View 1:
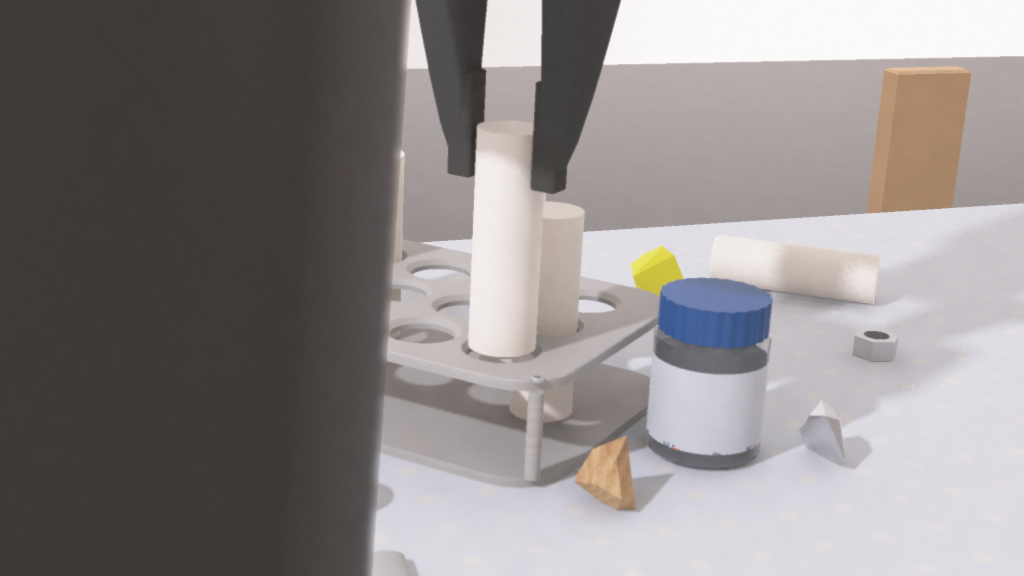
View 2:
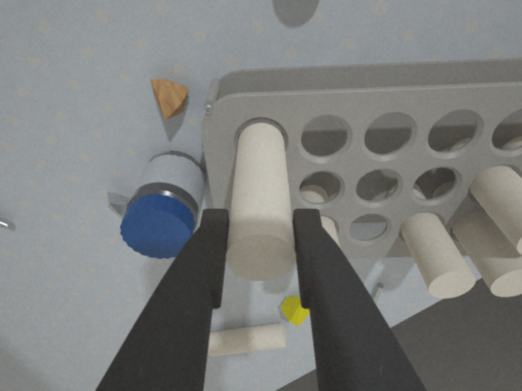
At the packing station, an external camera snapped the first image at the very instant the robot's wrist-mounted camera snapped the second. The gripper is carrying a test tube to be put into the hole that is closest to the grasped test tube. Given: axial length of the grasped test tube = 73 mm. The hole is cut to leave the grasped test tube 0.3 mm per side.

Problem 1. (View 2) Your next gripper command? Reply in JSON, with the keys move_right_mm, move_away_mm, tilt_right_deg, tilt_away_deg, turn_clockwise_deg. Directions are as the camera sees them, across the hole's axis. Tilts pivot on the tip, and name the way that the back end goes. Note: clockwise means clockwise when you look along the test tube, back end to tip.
{"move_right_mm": 0.0, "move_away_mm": -0.1, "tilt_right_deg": 0, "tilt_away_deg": 0, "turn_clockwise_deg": 0}
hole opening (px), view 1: [501, 348]
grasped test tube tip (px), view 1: [501, 348]
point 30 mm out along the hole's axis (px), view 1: [505, 260]
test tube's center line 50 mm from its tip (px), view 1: [509, 199]
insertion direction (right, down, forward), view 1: [-0.05, 0.95, 0.31]
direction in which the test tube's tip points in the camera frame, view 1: [-0.05, 0.95, 0.31]
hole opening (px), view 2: [261, 142]
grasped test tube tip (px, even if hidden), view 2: [261, 142]
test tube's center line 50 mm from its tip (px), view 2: [261, 210]
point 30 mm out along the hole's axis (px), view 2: [261, 178]
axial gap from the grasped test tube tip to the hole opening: 0.2 mm
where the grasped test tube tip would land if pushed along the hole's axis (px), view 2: [261, 142]
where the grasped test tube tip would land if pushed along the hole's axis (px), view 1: [501, 348]
